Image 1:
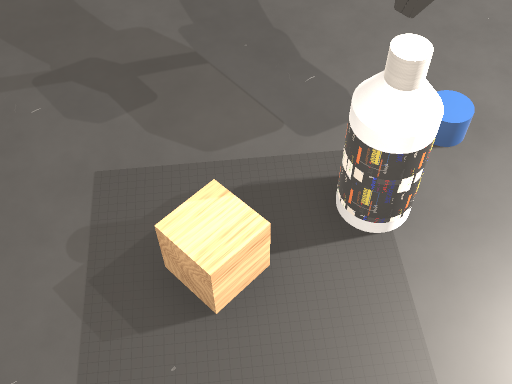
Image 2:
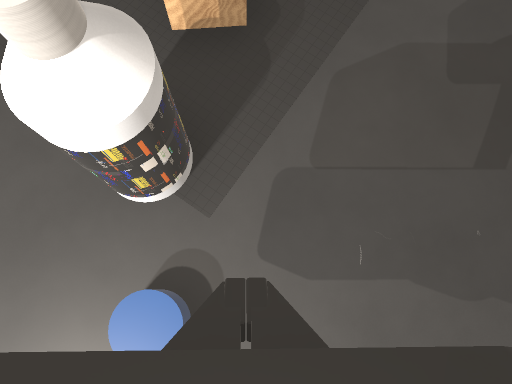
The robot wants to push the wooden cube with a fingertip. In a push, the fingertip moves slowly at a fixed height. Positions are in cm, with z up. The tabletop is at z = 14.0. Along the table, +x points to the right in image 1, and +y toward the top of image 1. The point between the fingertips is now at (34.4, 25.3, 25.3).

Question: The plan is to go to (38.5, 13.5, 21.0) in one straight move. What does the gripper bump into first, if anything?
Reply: Nothing
